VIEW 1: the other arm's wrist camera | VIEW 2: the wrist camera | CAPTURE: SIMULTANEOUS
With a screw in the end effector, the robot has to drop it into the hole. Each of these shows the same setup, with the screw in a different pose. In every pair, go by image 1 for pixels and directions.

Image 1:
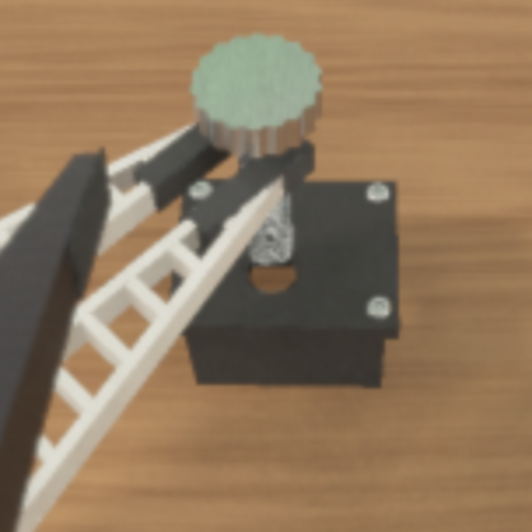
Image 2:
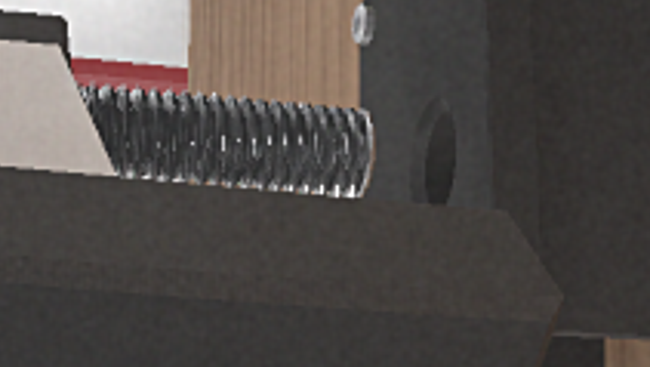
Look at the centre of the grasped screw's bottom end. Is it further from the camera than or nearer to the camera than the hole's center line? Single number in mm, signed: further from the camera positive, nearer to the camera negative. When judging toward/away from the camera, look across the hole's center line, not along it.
0

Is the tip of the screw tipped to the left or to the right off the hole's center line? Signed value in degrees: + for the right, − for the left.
0

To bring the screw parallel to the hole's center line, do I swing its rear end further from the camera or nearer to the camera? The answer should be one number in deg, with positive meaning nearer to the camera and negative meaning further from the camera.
0

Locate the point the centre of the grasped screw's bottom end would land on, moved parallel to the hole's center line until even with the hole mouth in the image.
[272, 267]

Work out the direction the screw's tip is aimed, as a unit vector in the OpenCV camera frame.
[-0.01, 0.62, 0.78]

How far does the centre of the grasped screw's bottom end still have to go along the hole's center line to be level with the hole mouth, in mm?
9 mm

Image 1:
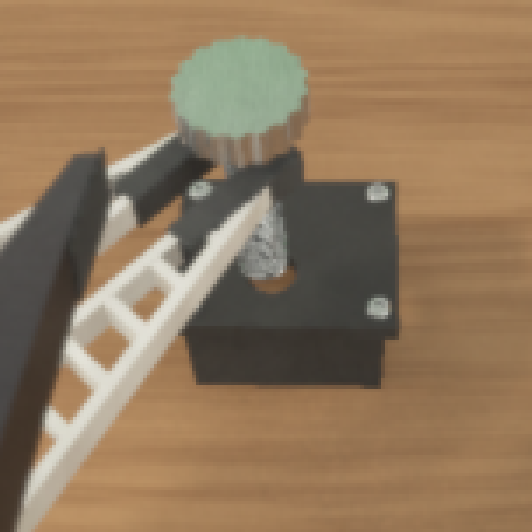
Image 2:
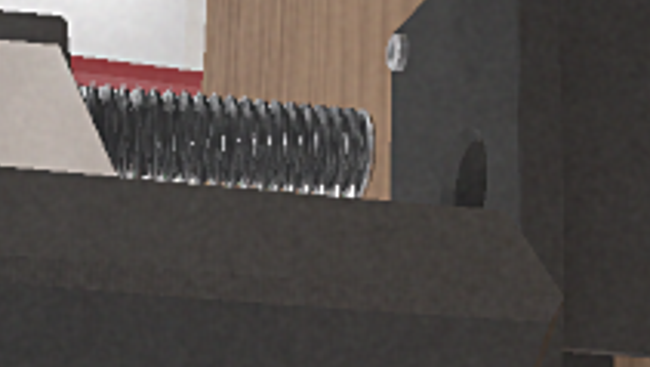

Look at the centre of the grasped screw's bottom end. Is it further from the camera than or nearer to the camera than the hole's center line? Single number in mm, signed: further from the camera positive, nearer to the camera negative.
-10

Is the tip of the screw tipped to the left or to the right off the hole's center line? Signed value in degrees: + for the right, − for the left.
1

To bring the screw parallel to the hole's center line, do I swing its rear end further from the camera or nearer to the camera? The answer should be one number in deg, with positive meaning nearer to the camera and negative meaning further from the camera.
1

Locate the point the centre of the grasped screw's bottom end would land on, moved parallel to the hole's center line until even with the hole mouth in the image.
[267, 299]

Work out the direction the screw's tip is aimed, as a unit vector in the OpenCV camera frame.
[0.02, 0.63, 0.78]

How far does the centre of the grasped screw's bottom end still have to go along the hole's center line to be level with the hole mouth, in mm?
18 mm

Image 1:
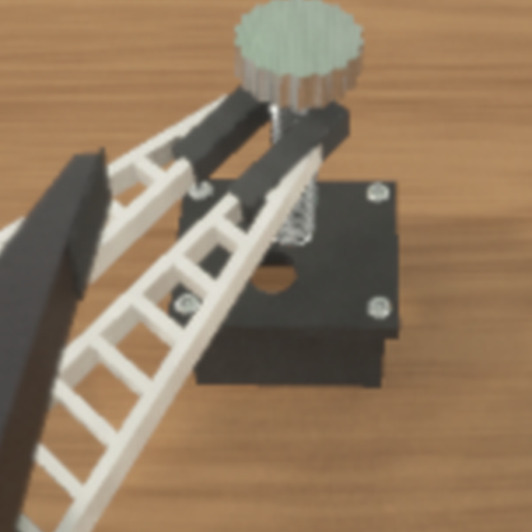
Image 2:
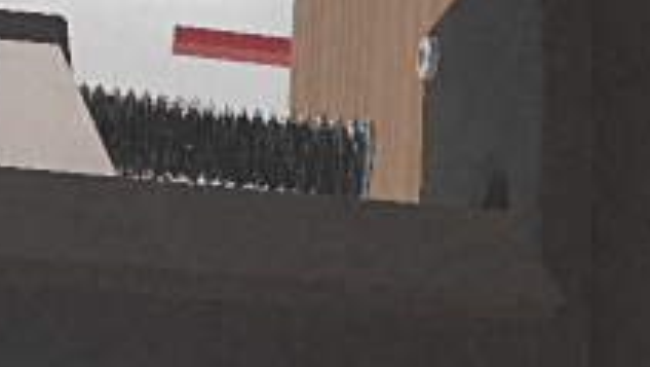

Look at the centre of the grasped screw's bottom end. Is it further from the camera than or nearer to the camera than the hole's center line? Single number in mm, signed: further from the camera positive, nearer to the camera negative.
2

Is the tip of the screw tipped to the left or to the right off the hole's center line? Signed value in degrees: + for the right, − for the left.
-4

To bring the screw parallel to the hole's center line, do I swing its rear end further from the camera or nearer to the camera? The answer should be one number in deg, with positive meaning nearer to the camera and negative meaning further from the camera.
6

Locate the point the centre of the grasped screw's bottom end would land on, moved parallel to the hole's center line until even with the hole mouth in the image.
[293, 260]

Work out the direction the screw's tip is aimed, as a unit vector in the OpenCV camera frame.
[-0.06, 0.70, 0.71]

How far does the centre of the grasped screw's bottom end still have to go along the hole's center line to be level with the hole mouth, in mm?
14 mm

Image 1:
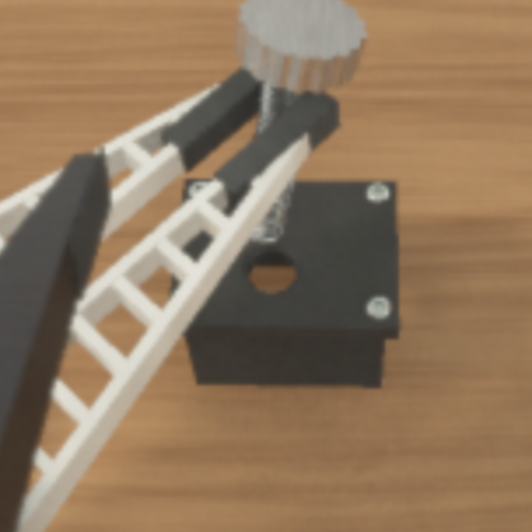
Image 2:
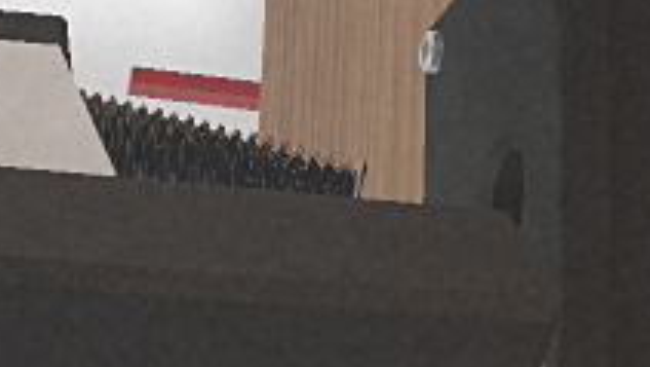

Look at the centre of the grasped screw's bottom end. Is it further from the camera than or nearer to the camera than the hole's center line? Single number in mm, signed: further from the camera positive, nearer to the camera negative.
1

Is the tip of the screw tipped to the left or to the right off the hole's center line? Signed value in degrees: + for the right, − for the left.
-12

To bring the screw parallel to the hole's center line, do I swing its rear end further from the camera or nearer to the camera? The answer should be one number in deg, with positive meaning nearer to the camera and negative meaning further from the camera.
9

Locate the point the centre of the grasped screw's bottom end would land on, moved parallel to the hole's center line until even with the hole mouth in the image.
[263, 264]

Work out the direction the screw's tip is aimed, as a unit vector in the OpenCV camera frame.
[-0.20, 0.74, 0.64]

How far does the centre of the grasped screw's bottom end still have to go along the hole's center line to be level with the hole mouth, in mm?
17 mm
